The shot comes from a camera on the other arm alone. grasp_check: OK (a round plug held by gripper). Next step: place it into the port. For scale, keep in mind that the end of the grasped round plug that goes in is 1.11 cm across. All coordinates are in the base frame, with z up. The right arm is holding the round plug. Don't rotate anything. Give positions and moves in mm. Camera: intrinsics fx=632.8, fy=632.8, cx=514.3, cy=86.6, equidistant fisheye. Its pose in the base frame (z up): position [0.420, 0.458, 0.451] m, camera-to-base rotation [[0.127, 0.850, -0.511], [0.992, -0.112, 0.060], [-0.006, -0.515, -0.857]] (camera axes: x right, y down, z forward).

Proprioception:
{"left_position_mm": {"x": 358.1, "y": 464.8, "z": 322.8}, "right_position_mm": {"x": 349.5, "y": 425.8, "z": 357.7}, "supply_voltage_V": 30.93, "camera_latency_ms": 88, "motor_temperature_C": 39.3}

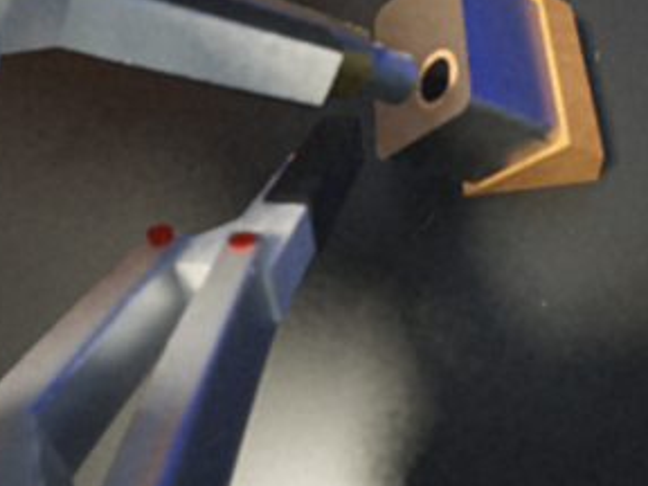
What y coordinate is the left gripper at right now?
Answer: 464.8 mm
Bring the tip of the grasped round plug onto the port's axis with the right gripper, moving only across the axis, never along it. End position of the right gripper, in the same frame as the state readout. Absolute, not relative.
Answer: {"x": 340.5, "y": 421.2, "z": 353.4}
